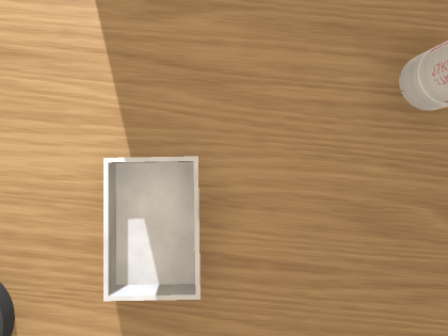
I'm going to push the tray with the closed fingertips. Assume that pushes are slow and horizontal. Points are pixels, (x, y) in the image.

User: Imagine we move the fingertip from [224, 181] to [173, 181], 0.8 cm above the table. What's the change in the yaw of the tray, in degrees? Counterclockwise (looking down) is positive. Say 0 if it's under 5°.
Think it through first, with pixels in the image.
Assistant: In the image, it goes mostly left.
The center of mass is at [154, 224].
The push's line passes above the center of mass.
Pushing left, above the center of mass, turns it counterclockwise.
Answer: 19
